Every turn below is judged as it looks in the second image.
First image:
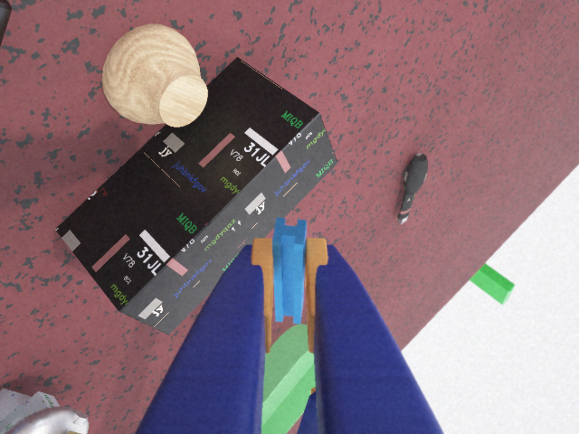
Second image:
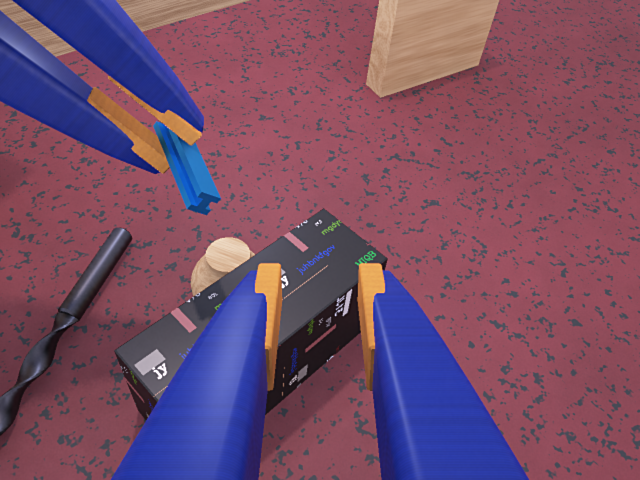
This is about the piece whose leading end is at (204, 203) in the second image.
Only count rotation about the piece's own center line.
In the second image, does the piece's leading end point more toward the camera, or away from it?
Toward
